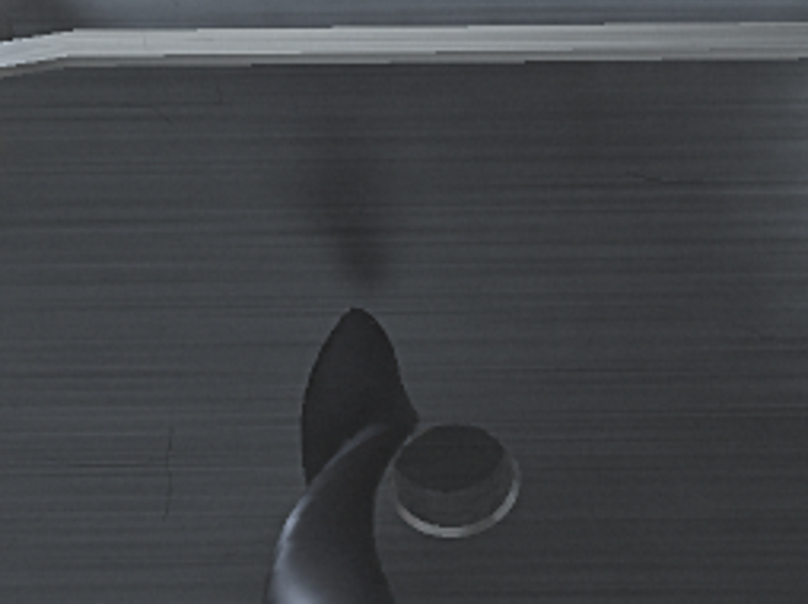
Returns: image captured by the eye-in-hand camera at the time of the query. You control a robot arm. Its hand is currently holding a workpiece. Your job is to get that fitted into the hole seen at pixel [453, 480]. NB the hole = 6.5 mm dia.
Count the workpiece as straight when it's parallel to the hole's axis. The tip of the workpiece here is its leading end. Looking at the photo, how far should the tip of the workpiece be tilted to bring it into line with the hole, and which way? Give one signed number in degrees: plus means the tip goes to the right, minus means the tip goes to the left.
-8°

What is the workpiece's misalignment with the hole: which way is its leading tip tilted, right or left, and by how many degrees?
Right, 8 degrees

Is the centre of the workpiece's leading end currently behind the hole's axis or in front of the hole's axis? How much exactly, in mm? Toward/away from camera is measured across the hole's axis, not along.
11.6 mm in front

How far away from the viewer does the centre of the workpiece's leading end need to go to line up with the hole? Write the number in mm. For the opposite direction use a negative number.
11.6

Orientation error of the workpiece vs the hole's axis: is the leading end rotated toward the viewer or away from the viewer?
Away
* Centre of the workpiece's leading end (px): (370, 355)
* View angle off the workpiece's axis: 32°
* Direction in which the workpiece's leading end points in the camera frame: [0.15, -0.30, 0.94]
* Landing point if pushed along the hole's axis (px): (363, 302)
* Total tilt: 8°
